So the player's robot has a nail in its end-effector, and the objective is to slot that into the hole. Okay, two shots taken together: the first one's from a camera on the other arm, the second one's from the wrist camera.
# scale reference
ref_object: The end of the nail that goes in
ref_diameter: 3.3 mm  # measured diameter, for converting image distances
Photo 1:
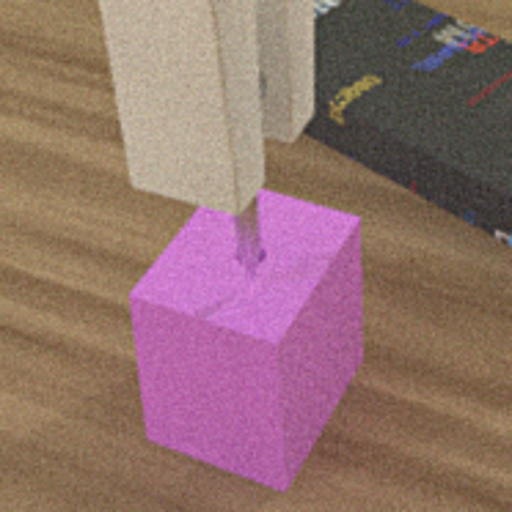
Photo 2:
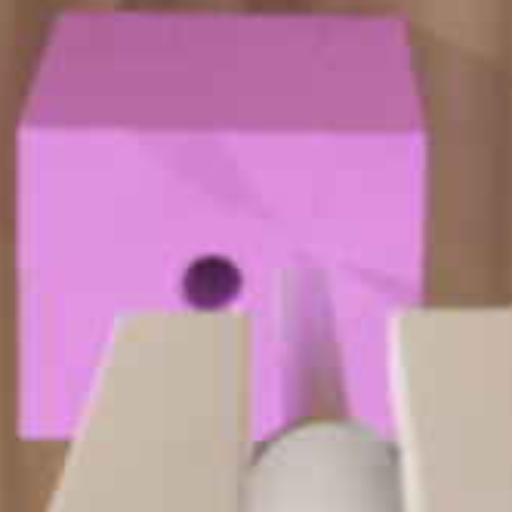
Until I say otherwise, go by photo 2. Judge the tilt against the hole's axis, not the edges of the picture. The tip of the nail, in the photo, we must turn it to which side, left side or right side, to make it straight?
right
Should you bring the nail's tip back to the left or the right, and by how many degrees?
The right, 2°
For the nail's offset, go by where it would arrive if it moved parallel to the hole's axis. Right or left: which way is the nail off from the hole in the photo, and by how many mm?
Right, 5 mm
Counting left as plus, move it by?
5 mm
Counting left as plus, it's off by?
-5 mm
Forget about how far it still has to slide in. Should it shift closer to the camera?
No
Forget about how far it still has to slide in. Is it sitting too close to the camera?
Yes
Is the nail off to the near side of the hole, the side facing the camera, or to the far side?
near
